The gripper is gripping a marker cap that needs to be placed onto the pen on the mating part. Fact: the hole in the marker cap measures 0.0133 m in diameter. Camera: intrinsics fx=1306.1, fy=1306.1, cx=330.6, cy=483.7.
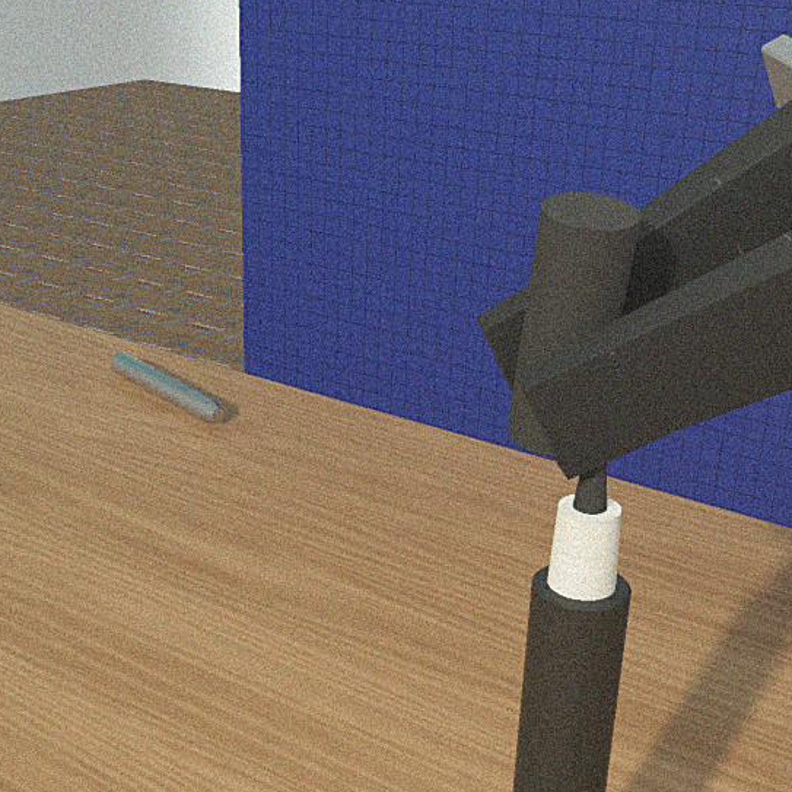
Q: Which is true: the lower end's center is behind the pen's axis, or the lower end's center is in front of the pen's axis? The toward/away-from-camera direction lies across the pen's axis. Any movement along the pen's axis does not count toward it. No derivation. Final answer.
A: Behind

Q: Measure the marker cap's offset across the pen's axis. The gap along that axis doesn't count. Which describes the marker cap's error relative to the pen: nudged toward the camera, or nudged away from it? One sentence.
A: It's nudged away from the camera.

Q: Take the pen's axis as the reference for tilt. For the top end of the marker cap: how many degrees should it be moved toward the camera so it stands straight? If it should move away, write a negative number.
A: -8°

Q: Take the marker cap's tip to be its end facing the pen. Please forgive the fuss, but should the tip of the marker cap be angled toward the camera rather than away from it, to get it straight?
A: Yes

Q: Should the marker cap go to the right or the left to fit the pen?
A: It should go to the right.

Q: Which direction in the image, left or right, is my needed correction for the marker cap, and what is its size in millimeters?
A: Right, 8.3 mm

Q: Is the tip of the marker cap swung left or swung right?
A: It's swung left.
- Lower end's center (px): (551, 434)
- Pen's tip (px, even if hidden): (595, 453)
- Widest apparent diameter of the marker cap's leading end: 90 px
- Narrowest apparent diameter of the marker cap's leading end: 45 px
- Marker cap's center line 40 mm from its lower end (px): (587, 232)
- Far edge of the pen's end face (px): (595, 449)
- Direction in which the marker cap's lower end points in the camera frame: [-0.06, 0.83, 0.56]
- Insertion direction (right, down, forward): [-0.01, 0.91, 0.42]
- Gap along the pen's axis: 1.4 mm
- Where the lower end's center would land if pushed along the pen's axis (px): (551, 441)
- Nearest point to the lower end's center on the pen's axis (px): (596, 446)
